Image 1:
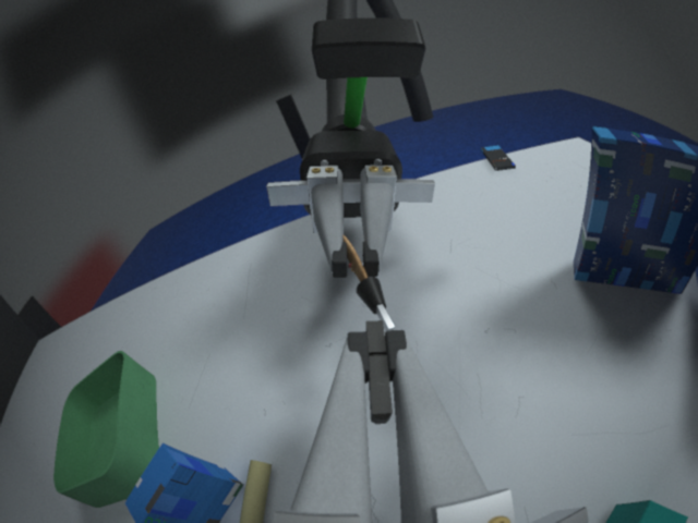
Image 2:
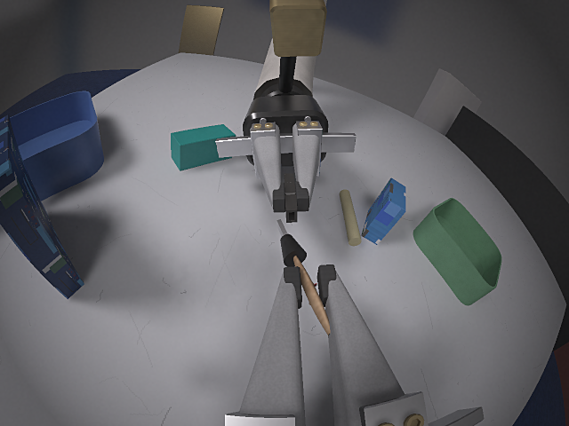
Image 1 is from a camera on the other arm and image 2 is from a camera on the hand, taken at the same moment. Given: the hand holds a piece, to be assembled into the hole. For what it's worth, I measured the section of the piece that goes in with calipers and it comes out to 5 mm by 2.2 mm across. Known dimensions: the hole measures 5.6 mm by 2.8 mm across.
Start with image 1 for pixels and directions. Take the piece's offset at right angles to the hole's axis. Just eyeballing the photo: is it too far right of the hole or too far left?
It's too far right.

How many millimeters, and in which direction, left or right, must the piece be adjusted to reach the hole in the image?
6.2 mm, left

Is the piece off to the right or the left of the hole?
It's off to the right.

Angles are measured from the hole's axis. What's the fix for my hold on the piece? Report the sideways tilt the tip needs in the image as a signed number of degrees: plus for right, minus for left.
-17.2°

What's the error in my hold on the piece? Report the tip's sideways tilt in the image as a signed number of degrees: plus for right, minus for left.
17.2°

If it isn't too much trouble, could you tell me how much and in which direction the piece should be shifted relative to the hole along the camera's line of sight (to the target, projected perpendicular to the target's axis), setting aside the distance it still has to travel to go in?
4.6 mm toward the camera

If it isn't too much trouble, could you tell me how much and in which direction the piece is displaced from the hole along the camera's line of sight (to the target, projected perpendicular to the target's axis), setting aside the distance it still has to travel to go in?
4.6 mm away from the camera
